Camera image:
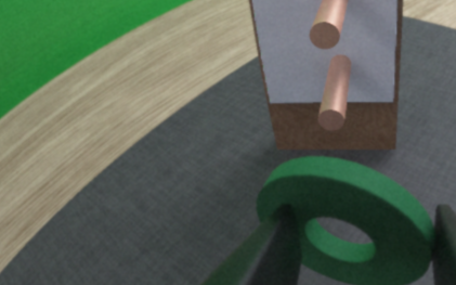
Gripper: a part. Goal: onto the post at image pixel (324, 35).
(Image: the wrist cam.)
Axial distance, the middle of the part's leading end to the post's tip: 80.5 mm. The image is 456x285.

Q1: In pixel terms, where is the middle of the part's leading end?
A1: (347,222)

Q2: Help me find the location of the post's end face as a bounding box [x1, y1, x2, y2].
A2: [309, 21, 339, 49]

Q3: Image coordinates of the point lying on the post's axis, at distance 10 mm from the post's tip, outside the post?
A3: (320,48)

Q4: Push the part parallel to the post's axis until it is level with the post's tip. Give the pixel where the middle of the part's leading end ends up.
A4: (362,33)

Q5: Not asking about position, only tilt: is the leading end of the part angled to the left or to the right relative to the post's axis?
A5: Right

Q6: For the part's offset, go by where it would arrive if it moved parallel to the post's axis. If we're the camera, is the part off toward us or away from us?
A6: toward us

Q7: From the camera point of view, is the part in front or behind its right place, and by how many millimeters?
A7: In front, 3.7 mm

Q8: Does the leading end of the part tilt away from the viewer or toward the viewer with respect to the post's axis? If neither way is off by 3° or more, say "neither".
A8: Toward

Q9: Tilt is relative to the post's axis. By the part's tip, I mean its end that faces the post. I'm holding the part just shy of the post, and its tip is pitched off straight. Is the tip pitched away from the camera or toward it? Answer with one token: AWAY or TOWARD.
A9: TOWARD

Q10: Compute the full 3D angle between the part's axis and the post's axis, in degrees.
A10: 15.9°
